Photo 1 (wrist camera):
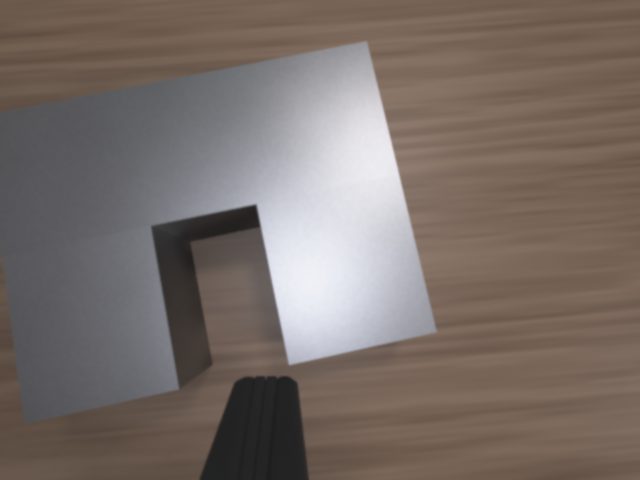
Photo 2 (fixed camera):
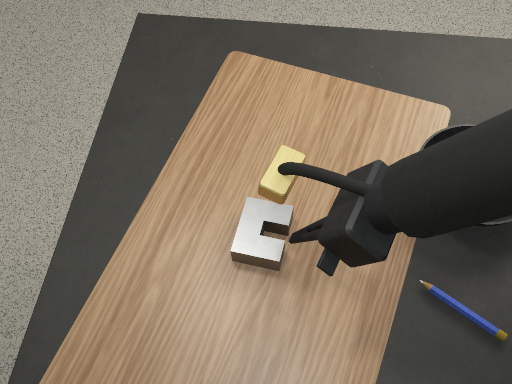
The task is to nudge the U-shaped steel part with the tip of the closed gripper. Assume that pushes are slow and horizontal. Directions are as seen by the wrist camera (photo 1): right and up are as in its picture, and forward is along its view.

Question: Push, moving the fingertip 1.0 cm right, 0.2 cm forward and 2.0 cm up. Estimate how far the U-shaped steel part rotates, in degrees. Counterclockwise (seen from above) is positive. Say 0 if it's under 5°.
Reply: 15

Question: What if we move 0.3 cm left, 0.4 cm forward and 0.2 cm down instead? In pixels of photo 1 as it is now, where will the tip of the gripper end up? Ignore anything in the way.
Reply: (257, 386)

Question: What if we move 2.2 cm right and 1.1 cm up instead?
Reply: (360, 338)
